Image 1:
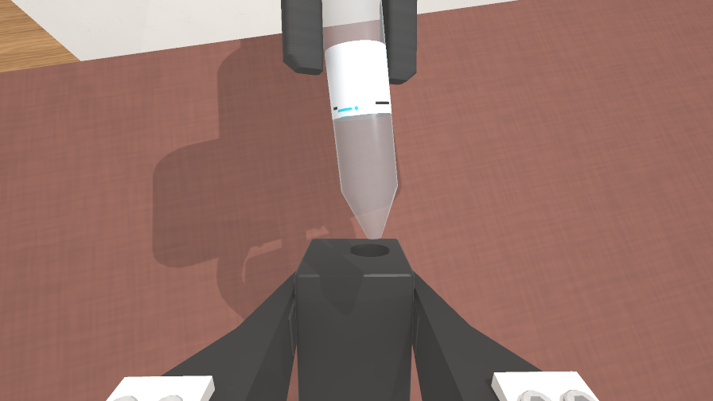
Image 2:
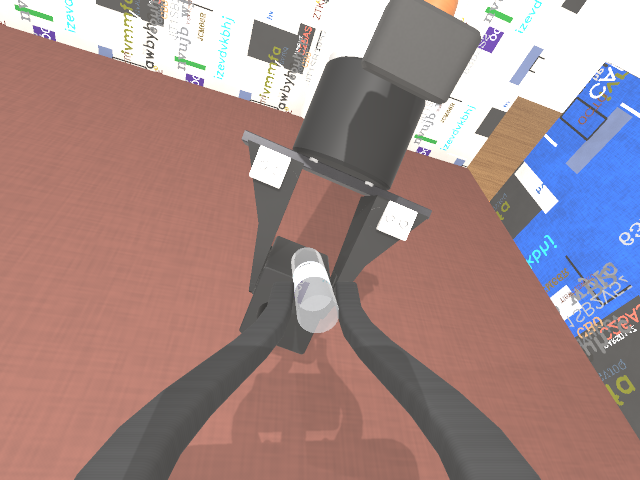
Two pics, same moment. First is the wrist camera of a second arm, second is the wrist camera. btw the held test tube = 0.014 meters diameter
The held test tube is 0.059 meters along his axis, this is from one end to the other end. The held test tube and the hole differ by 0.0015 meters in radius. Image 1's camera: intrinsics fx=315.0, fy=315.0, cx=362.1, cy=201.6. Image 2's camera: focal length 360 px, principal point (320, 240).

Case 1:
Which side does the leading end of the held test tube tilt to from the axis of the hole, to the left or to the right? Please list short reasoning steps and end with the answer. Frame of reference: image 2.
Leading end at (304, 252)
50 mm back along its center line: (315, 301)
If it were straight, that would be at (300, 297)
The difference has a component of 15.9 px to the right
At about 2.86 px/mm, that's 15.9 / 2.86 = 5.6 mm
Its rear end leans asin(5.6 / 50) = 6° that way, so its leading end points to the left
Answer: left
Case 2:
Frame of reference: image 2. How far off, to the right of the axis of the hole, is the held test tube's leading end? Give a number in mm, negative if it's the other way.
10.4
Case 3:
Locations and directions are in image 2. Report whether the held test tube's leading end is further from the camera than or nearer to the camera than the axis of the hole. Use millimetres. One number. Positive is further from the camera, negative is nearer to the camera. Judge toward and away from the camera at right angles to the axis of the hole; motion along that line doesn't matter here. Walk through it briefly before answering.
Image 2: leading end at (304, 252), hole at (271, 315)
Image 1: leading end at (374, 237), hole at (369, 250)
Let g be the gap along the axis, d the offset away from image 2's camera, and s the offset to the right in image 2
s ≈ 10.4 mm
In image 2 it looks -32.2 mm out along the axis: 0.48 g + 0.88 d - 0.05 s = -32.2
In image 1 it looks 3.2 mm out along the axis: 0.95 g + 0.3 d - 0.08 s = 3.2
Solving: g = 18.9 mm, d = -46.3 mm
Answer: -46.3
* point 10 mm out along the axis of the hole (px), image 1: (369, 226)
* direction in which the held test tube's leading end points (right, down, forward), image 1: [0.11, 0.98, 0.18]
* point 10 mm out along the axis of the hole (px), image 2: (269, 324)
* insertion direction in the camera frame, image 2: [-0.01, -0.28, 0.96]
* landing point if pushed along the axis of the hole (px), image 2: (305, 241)
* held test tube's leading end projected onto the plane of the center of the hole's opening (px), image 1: (373, 307)
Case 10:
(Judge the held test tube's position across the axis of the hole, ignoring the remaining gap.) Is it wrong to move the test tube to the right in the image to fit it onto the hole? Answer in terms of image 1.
Yes
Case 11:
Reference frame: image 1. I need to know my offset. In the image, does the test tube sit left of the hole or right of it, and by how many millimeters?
Right of it, 1.5 mm
